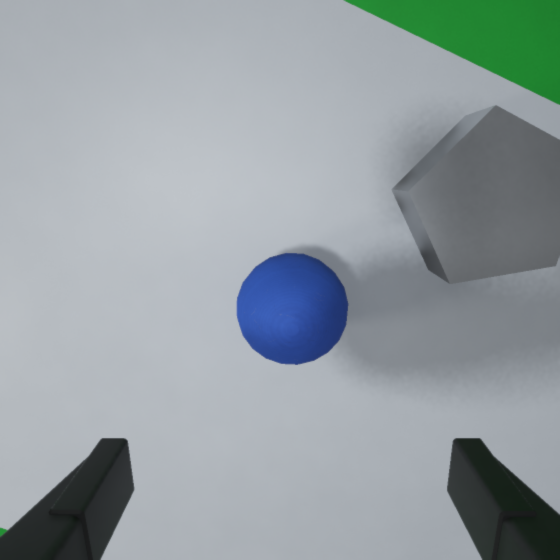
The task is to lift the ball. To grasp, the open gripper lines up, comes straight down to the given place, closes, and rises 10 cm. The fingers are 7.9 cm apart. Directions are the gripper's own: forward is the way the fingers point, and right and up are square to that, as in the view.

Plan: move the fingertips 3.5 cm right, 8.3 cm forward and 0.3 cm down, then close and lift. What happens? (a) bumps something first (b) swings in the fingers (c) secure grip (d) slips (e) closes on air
a

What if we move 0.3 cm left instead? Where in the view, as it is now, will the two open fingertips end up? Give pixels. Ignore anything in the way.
(120, 464) and (436, 464)
